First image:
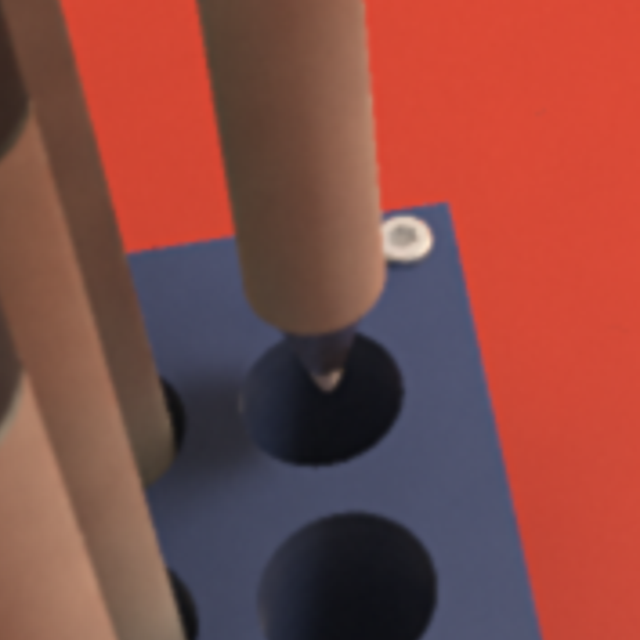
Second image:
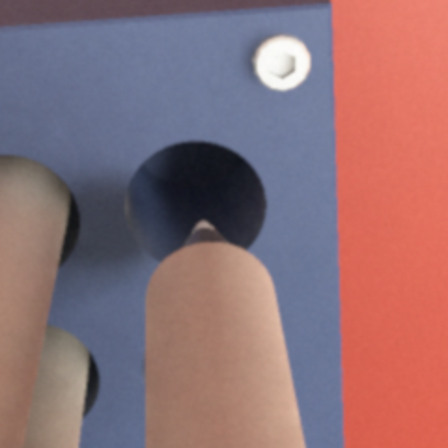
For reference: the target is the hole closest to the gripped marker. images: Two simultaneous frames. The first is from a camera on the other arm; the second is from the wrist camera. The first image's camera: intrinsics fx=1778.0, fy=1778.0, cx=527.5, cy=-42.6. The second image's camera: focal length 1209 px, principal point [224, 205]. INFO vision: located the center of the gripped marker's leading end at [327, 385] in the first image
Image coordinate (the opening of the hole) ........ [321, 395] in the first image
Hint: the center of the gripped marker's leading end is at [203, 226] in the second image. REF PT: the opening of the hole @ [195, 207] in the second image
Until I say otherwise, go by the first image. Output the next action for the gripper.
It's lined up and straight, so guide it straight in.
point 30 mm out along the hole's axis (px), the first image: [288, 181]
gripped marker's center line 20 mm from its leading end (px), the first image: [310, 247]
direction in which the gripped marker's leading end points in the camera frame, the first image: [0.00, 0.74, 0.67]
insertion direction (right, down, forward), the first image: [0.02, 0.75, 0.66]
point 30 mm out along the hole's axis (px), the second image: [201, 348]
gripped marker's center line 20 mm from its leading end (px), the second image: [212, 320]
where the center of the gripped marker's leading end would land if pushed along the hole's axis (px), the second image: [202, 215]
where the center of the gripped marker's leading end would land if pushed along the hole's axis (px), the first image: [330, 403]
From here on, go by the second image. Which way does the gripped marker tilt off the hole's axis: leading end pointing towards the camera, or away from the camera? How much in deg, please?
1° towards
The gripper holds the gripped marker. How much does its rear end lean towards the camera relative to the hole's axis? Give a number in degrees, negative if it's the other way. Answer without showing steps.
-1
